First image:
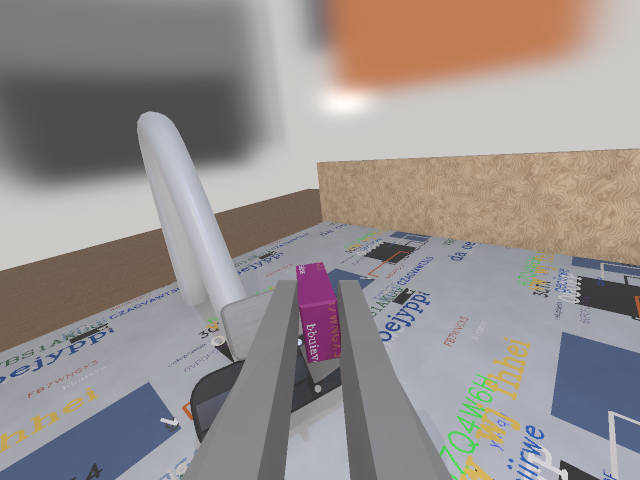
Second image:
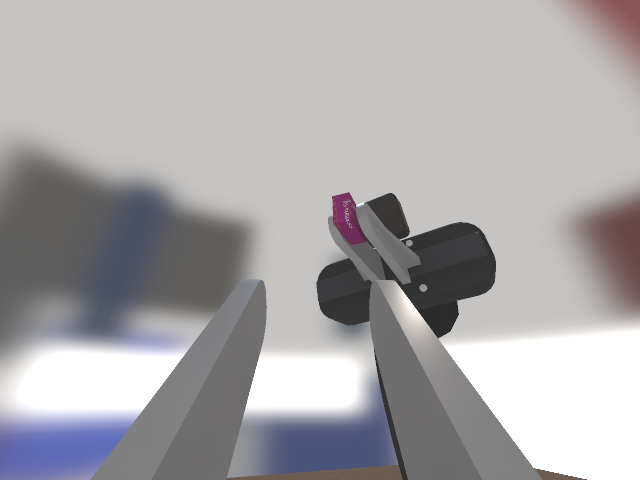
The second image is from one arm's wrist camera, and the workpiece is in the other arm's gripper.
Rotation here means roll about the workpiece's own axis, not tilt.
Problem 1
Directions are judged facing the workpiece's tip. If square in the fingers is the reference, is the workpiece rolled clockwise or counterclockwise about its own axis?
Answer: clockwise
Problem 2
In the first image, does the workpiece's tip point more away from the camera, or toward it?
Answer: away
